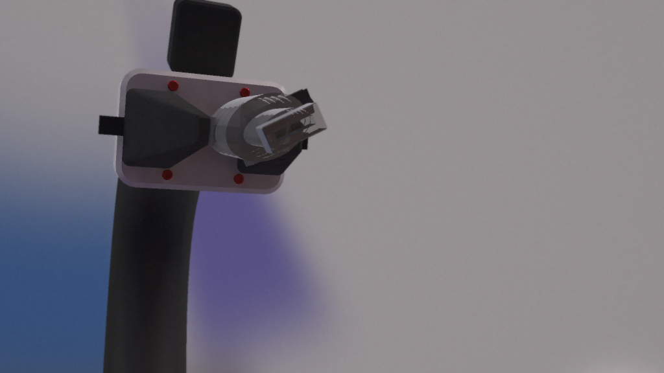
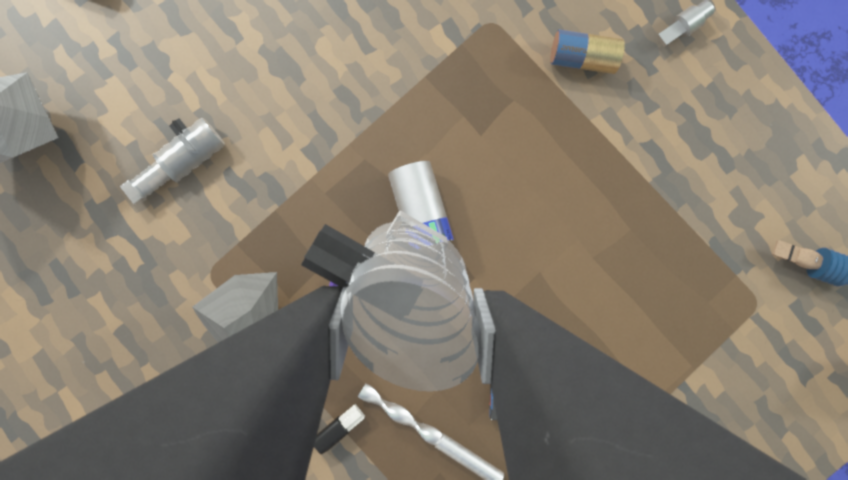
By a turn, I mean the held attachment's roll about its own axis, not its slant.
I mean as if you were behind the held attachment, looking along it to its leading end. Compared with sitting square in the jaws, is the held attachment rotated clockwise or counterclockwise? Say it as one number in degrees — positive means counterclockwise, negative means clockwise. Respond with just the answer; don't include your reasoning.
-29

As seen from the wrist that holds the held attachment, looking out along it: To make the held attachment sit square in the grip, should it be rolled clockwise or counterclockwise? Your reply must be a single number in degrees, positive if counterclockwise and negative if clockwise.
29

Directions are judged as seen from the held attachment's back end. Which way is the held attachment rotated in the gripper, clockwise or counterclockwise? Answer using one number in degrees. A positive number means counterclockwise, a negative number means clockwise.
-29

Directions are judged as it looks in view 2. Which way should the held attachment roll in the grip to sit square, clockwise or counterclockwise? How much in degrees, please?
29° counterclockwise
